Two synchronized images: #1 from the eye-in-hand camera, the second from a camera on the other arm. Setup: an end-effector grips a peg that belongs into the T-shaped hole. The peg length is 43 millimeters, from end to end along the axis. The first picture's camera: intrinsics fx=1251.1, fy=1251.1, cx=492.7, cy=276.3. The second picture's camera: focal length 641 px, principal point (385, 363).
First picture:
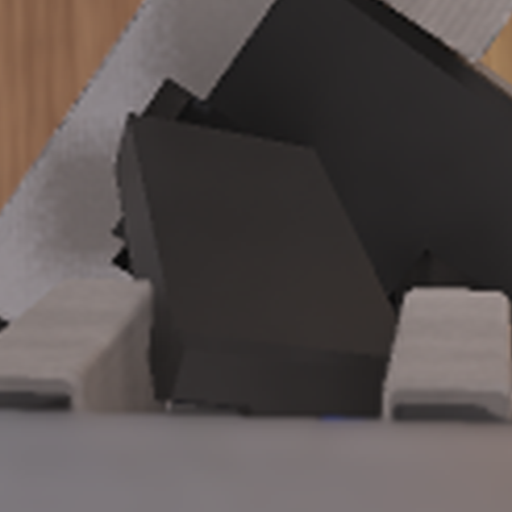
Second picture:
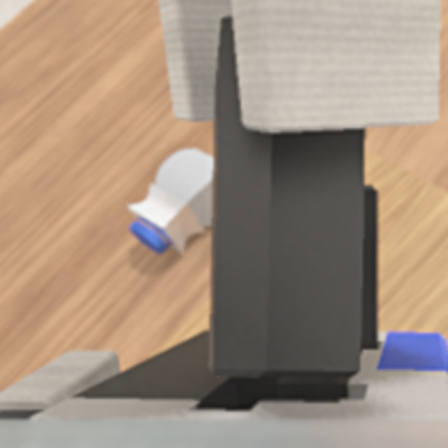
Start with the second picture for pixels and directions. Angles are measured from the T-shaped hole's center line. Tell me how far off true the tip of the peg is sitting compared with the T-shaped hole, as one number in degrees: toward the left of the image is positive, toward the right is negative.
3°
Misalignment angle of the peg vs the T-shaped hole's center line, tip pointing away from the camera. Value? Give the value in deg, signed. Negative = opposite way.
-12
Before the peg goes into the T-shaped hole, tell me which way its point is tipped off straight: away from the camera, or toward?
Toward
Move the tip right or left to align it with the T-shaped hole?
Right
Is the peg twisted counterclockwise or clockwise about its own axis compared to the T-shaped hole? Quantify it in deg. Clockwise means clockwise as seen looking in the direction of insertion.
Counterclockwise, 20°
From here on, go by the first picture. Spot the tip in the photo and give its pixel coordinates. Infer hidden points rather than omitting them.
(199, 210)
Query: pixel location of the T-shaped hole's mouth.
(197, 209)
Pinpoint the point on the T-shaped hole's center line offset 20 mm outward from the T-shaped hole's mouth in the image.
(185, 282)
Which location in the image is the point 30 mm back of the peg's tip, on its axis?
(244, 366)
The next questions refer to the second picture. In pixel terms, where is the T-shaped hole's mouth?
(290, 390)
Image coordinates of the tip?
(284, 376)
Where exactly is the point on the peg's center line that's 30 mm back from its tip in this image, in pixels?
(289, 154)
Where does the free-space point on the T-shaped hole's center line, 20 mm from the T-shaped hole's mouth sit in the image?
(286, 240)
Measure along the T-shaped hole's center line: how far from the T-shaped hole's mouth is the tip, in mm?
2.0 mm
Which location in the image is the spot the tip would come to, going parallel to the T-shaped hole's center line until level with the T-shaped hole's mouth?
(284, 390)
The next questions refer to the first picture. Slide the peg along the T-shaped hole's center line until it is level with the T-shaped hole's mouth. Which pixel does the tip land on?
(200, 203)
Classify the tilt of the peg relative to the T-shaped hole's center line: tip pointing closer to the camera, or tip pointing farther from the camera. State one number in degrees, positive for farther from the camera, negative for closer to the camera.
-6
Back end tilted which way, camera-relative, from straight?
Away from the camera.
